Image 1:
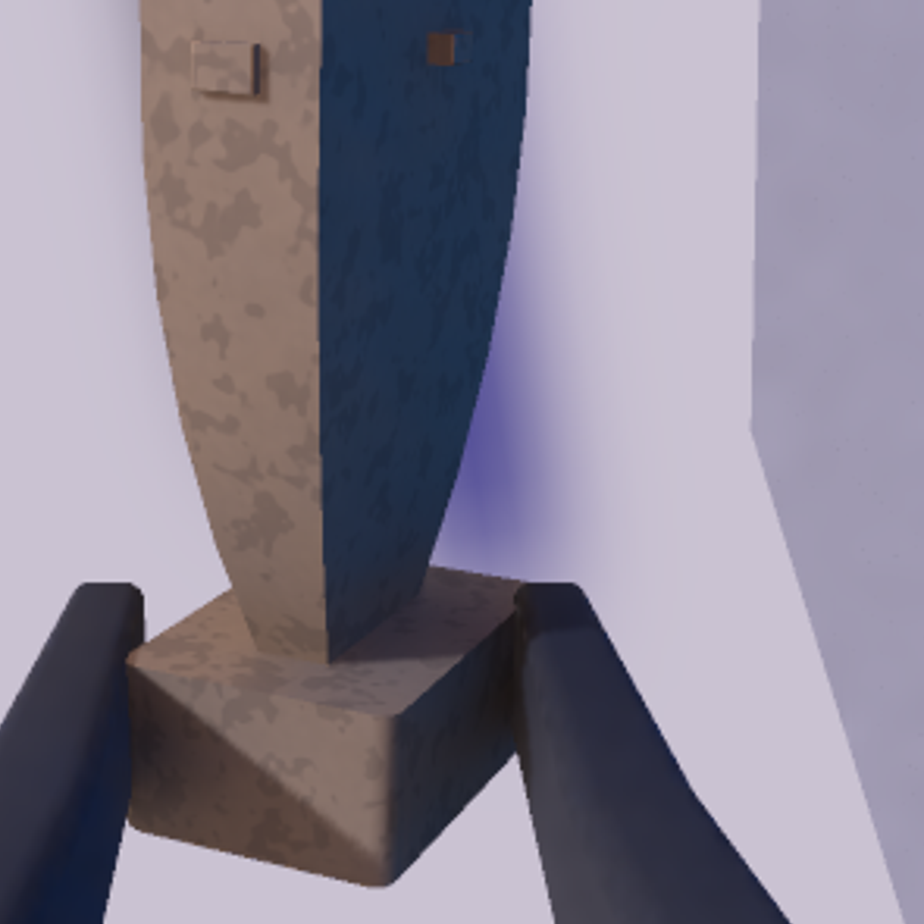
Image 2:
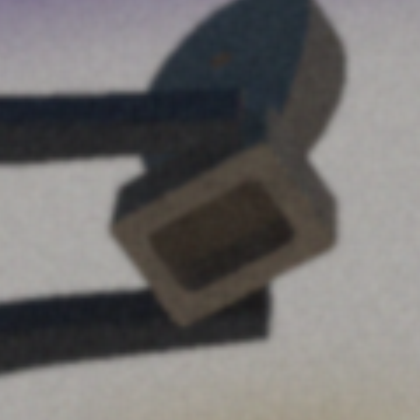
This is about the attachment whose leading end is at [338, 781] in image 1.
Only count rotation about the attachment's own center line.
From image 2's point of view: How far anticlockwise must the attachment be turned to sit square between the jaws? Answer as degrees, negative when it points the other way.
-25

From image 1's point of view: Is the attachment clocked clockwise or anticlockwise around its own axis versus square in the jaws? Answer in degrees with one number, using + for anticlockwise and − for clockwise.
-25

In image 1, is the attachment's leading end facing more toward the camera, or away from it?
away
